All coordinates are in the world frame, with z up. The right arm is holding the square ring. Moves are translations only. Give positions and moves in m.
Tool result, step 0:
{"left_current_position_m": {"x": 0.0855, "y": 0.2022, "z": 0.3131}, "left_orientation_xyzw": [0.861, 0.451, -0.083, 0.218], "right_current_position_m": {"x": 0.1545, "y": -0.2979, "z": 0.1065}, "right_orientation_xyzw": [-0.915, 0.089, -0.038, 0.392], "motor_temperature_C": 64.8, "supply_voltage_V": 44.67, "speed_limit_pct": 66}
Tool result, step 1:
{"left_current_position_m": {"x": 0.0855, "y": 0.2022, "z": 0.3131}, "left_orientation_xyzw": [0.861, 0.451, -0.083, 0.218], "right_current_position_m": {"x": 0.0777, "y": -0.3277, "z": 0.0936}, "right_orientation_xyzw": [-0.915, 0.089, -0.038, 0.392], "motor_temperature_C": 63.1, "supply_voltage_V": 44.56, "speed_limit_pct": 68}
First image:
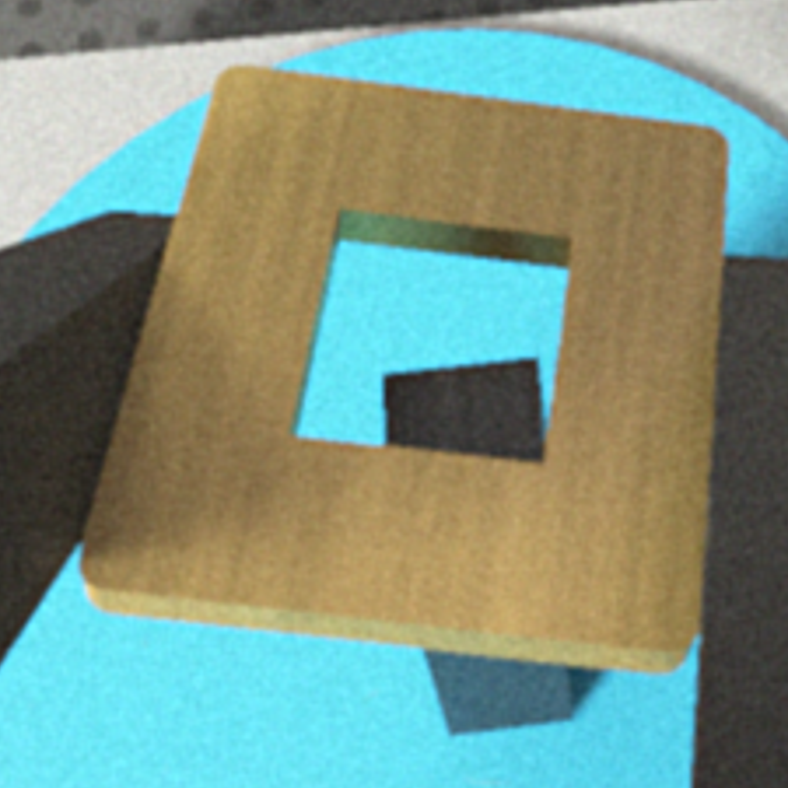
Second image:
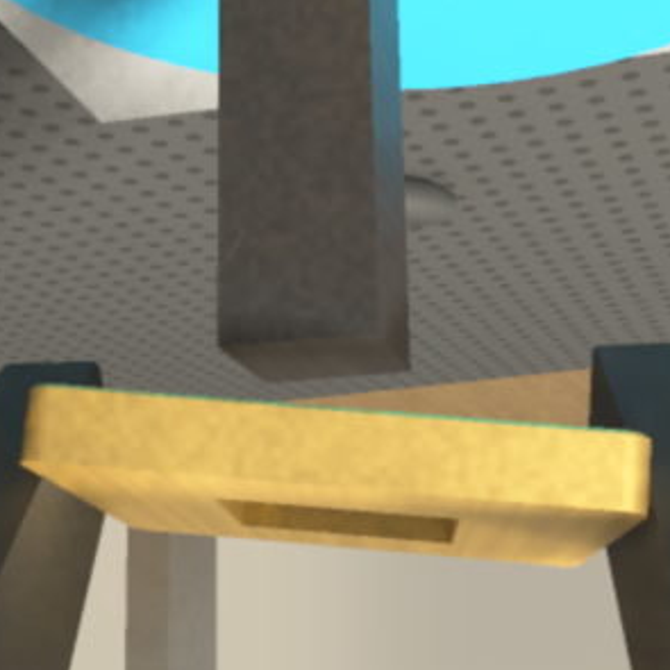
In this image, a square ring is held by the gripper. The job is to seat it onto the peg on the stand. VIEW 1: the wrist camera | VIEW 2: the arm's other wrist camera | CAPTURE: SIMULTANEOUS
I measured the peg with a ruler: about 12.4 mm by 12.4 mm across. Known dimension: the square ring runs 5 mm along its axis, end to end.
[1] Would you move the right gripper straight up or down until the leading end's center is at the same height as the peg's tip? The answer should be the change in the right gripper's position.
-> {"x": 0.0000, "y": 0.0000, "z": -0.0073}

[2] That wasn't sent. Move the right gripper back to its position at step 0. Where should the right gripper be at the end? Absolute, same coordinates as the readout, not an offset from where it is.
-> {"x": 0.1545, "y": -0.2979, "z": 0.1065}

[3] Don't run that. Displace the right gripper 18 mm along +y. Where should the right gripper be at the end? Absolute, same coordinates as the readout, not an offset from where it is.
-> {"x": 0.0777, "y": -0.3097, "z": 0.0936}
